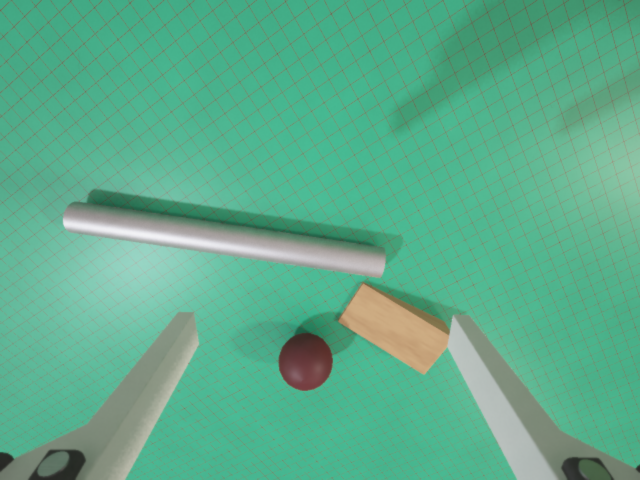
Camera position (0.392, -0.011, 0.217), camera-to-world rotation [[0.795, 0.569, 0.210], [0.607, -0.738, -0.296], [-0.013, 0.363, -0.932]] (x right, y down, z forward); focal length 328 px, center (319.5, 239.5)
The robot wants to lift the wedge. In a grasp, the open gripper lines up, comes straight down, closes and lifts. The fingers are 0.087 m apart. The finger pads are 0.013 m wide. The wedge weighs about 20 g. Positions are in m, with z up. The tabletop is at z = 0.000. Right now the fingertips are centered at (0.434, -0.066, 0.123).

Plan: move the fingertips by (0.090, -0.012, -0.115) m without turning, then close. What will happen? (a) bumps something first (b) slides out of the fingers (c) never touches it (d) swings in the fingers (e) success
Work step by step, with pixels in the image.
Open fingertips: (351, 306) and (469, 307)
Their height above the table: 0.008 m
Way in: clear.
The fingers overlap it by 0.007 m from their tips.
They meet a corner or a slope.
That's too steep for friction to hold.
Answer: b
